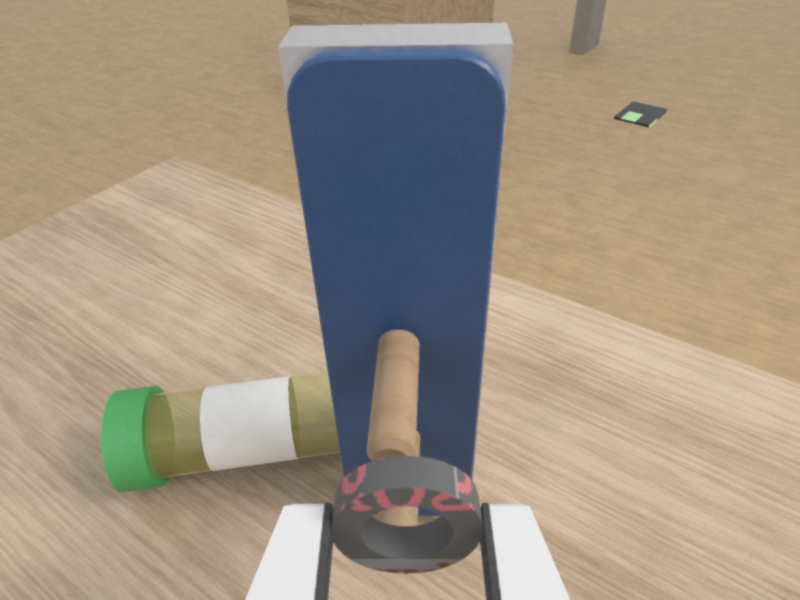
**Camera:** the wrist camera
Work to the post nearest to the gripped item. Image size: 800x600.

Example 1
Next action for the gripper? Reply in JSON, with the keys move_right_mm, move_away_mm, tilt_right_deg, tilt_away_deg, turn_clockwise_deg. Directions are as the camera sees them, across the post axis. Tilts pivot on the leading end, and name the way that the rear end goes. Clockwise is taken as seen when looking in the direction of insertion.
{"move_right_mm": -3.1, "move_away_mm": 2.2, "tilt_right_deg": -3, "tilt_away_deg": 4, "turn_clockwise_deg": 0}
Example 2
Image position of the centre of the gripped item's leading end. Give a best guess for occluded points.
(406, 500)
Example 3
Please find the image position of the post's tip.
(390, 458)
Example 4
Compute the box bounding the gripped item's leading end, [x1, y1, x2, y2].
[334, 454, 478, 540]
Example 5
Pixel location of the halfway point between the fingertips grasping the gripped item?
(406, 512)
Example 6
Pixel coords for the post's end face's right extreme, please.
(407, 460)
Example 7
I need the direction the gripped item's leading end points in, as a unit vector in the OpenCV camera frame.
[0.00, -0.60, 0.80]
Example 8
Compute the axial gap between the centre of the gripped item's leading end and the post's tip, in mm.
9.3
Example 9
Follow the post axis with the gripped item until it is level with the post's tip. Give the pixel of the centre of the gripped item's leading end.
(408, 452)
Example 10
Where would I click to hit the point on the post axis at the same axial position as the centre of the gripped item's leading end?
(386, 507)
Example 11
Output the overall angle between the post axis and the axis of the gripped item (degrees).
5
